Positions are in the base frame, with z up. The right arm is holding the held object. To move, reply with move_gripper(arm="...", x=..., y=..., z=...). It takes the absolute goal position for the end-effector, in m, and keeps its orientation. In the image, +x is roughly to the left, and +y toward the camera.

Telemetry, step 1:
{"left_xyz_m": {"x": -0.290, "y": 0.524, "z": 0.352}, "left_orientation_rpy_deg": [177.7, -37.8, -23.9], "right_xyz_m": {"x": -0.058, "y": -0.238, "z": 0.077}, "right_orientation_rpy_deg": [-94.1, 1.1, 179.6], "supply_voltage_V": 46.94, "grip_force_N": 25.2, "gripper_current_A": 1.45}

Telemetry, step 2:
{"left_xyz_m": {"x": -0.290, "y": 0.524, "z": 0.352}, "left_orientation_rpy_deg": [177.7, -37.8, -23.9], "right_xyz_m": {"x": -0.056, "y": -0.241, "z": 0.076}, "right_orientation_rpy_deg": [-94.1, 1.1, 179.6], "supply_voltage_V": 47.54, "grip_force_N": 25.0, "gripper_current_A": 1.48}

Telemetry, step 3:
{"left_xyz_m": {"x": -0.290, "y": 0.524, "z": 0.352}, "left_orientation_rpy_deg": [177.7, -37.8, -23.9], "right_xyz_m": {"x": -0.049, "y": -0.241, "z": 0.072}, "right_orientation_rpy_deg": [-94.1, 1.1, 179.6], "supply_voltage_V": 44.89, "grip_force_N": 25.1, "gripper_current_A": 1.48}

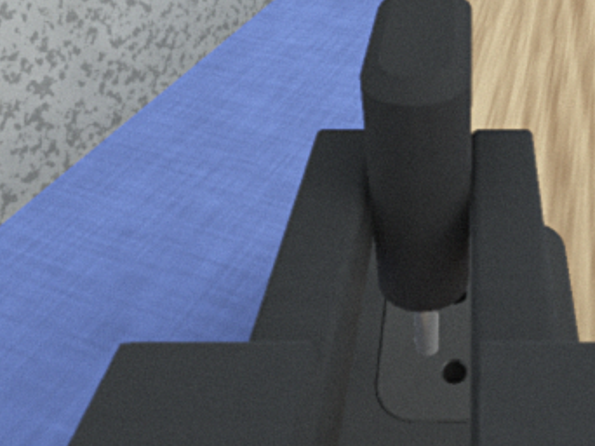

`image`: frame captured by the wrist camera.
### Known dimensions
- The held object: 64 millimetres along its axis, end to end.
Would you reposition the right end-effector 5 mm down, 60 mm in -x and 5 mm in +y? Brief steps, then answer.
Now at {"x": -0.049, "y": -0.241, "z": 0.072}
Move by {"x": -0.060, "y": 0.005, "z": -0.005}
x: -0.049 - 0.060 = -0.109
y: -0.241 + 0.005 = -0.236
z: 0.072 - 0.005 = 0.067
So: move_gripper(arm="right", x=-0.109, y=-0.236, z=0.067)
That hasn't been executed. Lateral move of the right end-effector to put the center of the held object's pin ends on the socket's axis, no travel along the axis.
move_gripper(arm="right", x=-0.054, y=-0.244, z=0.072)
